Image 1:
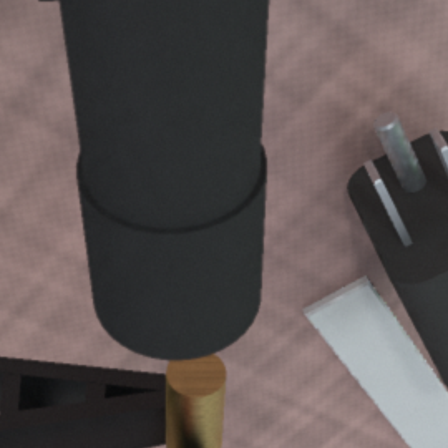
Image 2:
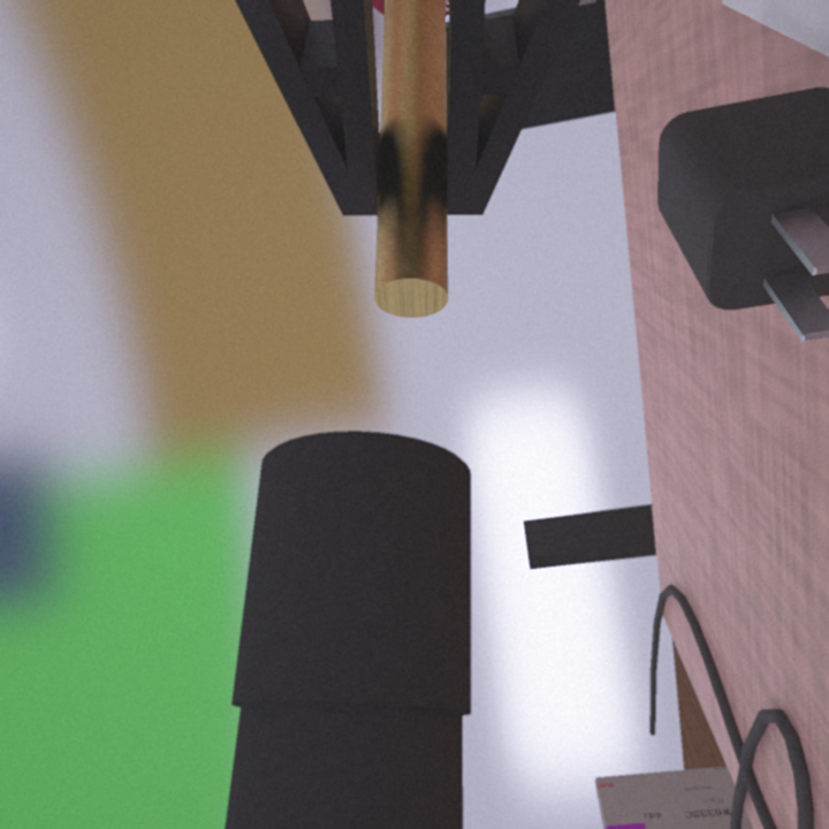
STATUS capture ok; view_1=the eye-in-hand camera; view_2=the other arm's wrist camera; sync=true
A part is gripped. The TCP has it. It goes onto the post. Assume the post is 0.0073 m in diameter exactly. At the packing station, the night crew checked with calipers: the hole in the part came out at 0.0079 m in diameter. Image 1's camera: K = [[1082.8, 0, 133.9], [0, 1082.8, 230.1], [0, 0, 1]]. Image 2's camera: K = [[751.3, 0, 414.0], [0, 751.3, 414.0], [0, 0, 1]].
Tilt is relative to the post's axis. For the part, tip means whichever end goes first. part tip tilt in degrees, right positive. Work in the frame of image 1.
2
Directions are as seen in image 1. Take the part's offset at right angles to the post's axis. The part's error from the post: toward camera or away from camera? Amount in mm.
Toward camera, 3.6 mm.
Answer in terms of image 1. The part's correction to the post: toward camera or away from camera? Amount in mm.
Away from camera, 3.6 mm.
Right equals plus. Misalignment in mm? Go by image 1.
-2.4 mm
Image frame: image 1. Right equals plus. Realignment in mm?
2.4 mm
